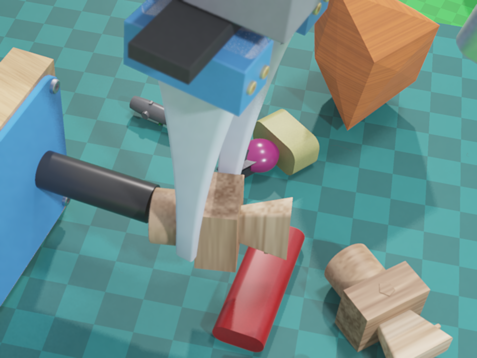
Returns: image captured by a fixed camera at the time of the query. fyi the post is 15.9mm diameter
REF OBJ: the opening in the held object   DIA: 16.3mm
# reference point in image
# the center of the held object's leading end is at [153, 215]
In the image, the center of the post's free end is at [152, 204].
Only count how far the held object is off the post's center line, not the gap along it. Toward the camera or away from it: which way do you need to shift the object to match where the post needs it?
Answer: Away

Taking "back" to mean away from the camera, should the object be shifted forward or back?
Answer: back

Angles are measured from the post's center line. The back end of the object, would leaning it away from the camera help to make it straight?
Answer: No

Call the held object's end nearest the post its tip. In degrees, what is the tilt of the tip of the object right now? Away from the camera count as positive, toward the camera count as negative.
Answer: -6°

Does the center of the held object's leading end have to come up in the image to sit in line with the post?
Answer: yes

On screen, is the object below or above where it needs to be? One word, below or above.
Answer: below
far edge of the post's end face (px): [157, 205]
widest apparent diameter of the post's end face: 41 px
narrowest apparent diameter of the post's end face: 10 px
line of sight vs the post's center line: 75 degrees
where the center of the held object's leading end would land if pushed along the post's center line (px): [147, 213]
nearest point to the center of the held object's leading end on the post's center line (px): [158, 206]
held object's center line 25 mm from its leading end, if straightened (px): [214, 235]
